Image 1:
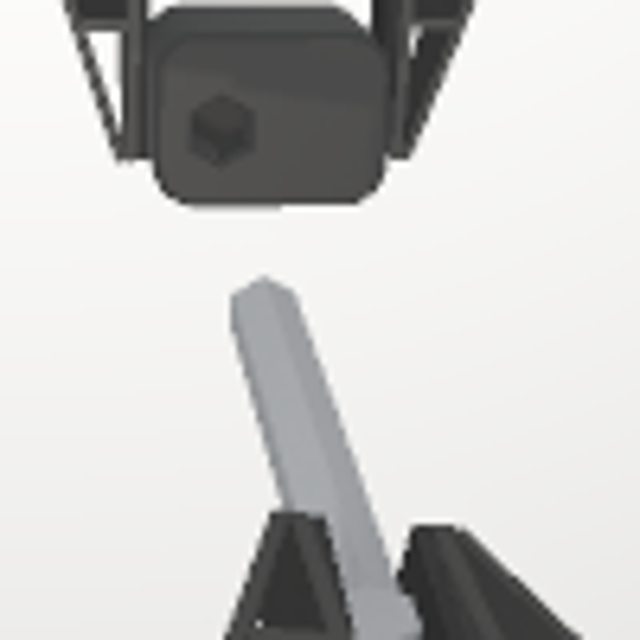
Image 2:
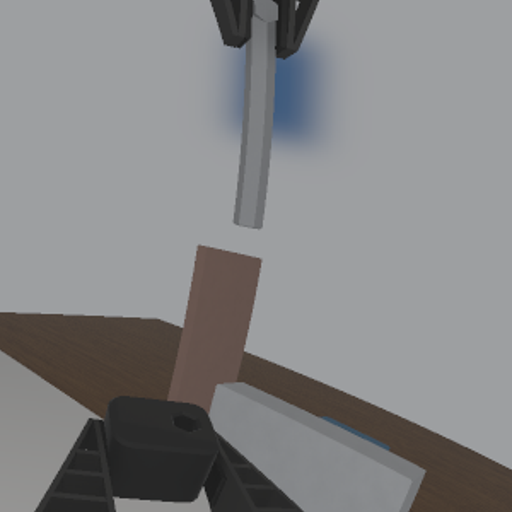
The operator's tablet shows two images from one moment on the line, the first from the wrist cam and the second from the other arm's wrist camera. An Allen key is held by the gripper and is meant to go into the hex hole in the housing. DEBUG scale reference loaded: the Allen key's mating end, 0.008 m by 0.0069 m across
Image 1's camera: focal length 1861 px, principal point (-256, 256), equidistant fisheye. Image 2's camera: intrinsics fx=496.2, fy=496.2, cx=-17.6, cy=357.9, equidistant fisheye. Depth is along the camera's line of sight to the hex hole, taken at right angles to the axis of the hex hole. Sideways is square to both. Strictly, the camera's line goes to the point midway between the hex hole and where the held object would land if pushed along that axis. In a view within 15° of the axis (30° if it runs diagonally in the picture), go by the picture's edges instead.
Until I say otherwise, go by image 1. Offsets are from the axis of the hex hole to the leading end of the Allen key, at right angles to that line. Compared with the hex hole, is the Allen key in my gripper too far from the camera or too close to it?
It's too far from the camera.
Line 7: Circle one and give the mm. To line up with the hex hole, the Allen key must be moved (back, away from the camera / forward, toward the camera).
Forward, toward the camera, 2.0 mm
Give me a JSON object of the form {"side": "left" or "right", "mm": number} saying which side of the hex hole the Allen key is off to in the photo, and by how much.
{"side": "left", "mm": 4.0}
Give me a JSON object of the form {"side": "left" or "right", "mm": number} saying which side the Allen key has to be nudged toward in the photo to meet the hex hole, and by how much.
{"side": "right", "mm": 4.0}
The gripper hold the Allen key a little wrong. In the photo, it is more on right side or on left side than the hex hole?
Left side
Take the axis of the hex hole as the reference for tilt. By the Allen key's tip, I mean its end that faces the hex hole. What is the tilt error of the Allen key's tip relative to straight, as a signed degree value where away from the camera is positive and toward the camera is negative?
-9°
